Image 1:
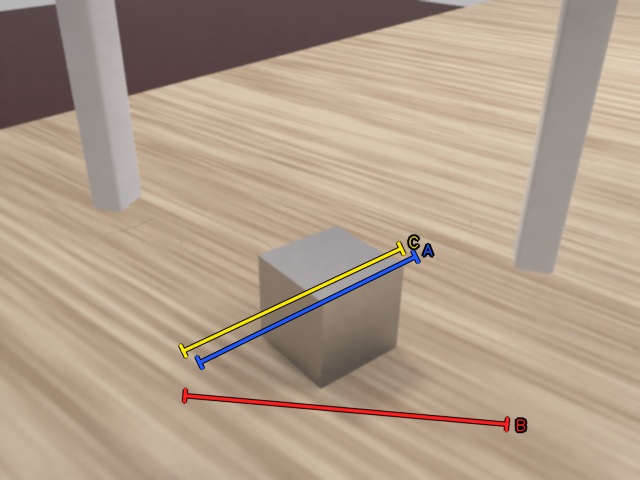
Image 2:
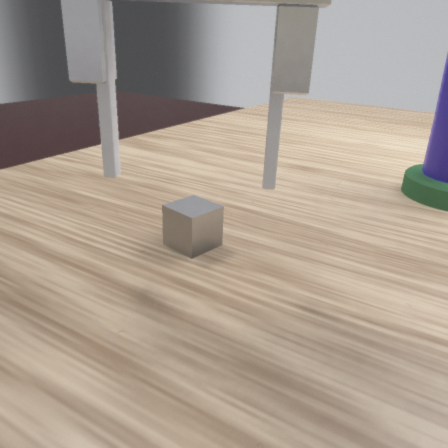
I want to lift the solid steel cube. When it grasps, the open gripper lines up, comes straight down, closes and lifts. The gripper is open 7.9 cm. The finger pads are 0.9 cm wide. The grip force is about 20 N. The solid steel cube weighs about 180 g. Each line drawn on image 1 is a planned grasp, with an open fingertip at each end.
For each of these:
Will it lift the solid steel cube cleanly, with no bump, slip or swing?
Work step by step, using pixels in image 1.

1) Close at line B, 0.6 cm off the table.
Open fingertips: (184, 395) and (506, 424)
Way in: clear.
Between the pads: nothing. They close 0.8 cm to the side of it.
Answer: No
